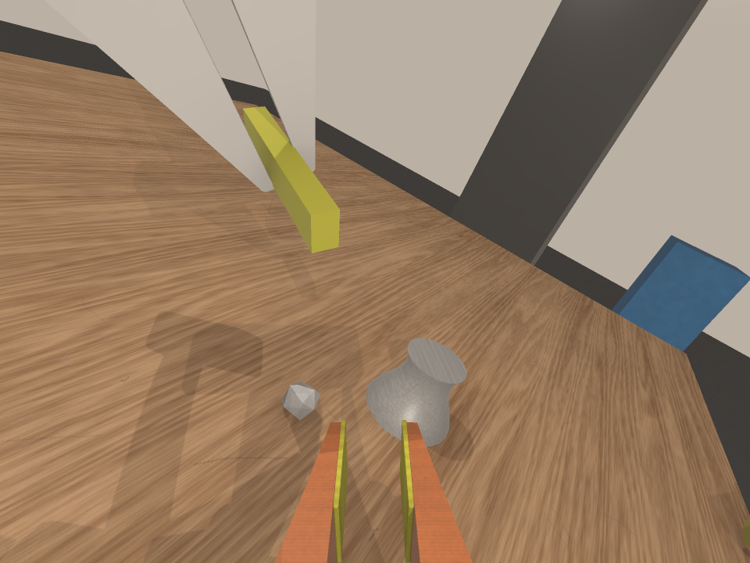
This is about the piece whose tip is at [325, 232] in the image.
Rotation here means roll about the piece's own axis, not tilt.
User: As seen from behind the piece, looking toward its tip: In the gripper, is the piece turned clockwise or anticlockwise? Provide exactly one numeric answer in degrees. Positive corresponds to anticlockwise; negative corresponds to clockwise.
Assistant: 18
